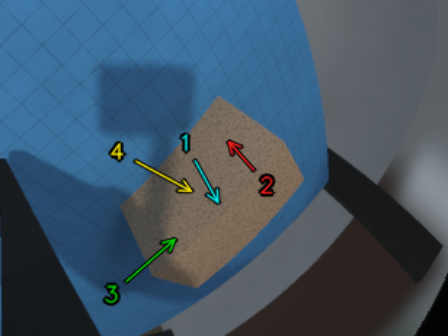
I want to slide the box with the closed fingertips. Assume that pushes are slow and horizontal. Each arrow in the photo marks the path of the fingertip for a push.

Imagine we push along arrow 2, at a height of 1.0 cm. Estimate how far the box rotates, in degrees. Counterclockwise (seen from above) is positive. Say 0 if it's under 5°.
36
